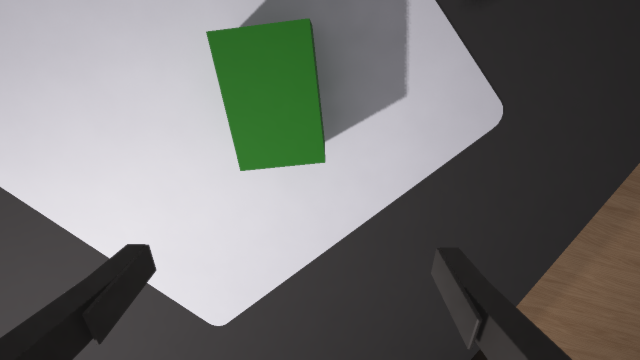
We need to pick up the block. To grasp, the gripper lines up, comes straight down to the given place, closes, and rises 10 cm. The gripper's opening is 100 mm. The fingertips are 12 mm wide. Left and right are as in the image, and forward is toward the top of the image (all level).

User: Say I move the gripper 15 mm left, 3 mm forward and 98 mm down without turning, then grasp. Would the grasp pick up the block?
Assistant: No.

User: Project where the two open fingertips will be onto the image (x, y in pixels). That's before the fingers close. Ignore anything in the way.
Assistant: (210, 156) and (359, 157)

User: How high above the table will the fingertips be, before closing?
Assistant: 8 mm
